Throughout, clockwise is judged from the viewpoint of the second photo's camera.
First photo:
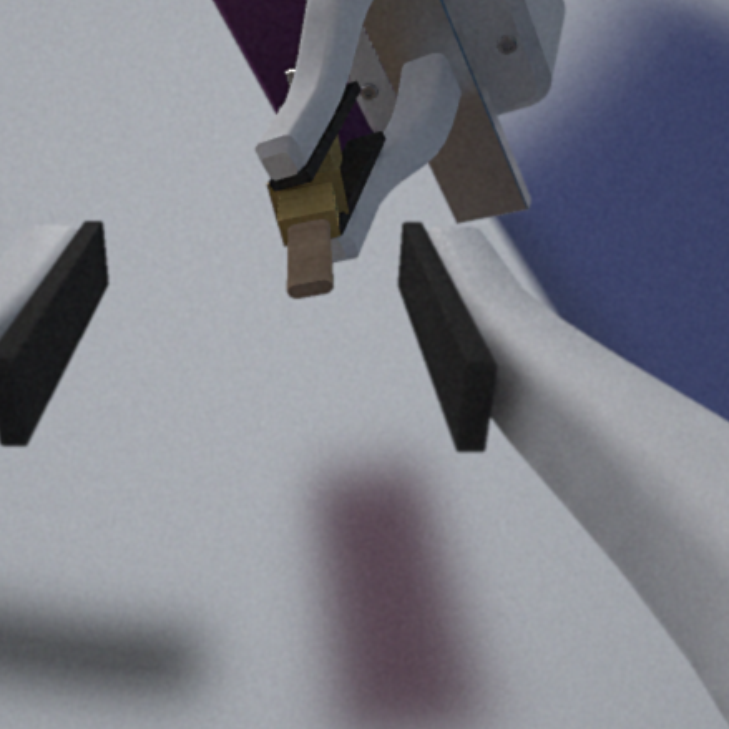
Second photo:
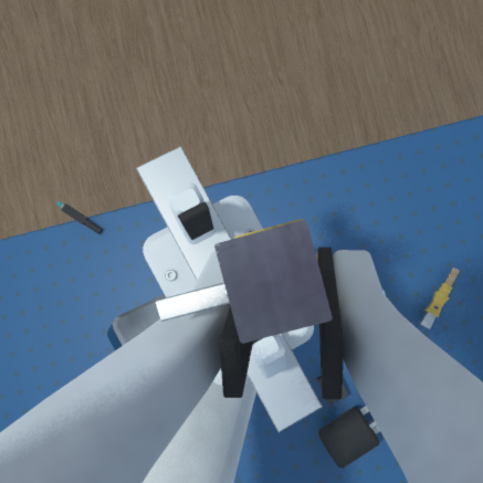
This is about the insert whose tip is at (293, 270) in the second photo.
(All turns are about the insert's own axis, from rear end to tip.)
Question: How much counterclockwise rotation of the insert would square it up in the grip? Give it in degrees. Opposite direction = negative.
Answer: -15
